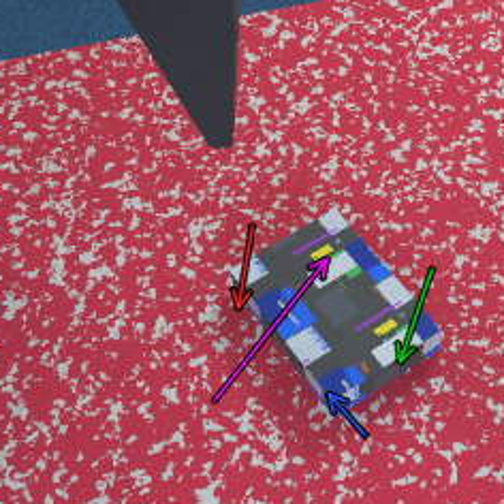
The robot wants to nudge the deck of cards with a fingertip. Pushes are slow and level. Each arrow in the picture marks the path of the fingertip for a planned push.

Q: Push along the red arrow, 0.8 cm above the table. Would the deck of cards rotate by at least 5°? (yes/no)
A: yes
